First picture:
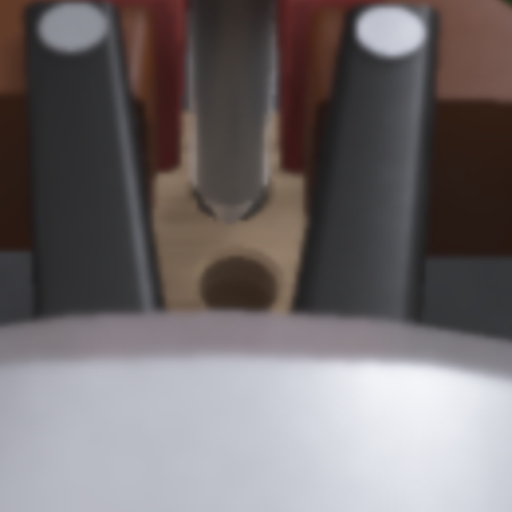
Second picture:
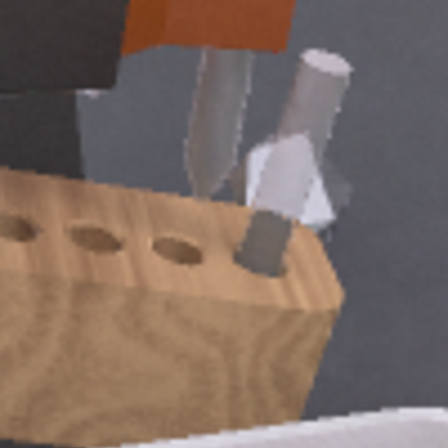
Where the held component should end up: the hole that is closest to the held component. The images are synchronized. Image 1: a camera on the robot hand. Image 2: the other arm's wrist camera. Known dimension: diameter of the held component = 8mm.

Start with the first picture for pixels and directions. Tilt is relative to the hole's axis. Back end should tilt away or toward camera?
away

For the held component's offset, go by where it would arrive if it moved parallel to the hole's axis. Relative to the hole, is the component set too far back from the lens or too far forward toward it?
Too far back from the lens, 1.7 mm.

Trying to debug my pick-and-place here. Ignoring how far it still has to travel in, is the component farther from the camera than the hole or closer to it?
Farther

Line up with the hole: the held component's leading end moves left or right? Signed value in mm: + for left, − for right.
-1.6

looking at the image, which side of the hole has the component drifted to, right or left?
left

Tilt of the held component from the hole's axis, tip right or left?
Right

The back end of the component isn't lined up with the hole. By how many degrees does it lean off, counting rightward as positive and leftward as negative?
-2.2°

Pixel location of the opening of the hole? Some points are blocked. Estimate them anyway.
(238, 282)

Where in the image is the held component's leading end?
(229, 217)

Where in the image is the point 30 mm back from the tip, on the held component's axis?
(231, 18)

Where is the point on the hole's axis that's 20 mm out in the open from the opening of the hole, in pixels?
(250, 148)

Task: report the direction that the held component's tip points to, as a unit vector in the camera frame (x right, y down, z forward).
[-0.01, 0.76, 0.65]

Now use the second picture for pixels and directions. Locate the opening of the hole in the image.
(178, 248)

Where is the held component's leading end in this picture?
(201, 201)

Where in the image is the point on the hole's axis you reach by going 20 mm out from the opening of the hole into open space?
(213, 139)

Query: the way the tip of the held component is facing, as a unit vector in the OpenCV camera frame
[-0.22, 0.87, 0.43]

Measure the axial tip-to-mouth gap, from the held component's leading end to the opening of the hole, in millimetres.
8.2 mm

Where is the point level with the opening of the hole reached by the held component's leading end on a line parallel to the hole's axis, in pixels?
(187, 245)

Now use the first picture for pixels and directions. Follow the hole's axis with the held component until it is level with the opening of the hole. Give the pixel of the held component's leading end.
(225, 269)

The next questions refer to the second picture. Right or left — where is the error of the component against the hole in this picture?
Right

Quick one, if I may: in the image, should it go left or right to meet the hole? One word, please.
left
